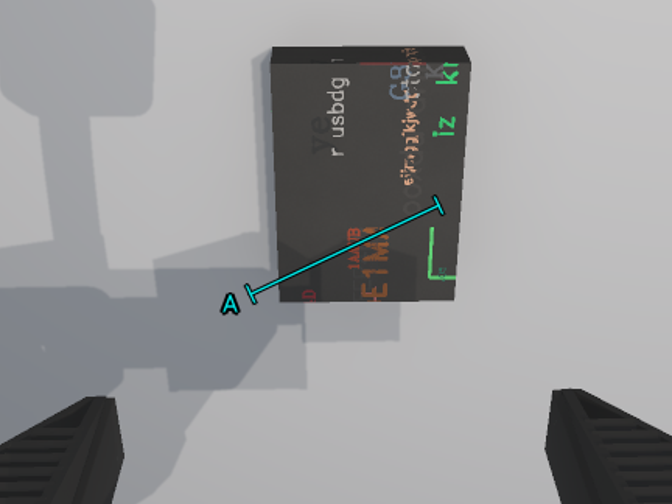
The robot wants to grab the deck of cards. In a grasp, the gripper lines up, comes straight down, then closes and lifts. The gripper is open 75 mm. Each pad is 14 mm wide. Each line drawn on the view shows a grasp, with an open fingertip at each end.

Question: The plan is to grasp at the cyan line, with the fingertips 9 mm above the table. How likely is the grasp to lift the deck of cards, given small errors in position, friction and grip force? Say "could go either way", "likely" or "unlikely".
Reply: unlikely
